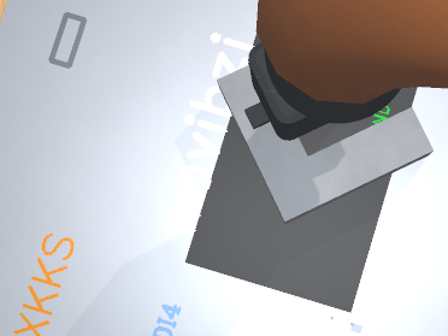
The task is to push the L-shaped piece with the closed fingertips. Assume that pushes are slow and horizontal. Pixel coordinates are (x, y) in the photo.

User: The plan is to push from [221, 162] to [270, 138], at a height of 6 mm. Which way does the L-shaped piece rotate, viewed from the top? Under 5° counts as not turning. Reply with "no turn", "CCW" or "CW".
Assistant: CW

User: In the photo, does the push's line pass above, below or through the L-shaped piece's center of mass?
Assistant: Above it

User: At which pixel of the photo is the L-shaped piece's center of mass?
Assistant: [313, 148]

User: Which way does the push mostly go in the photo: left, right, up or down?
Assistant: right
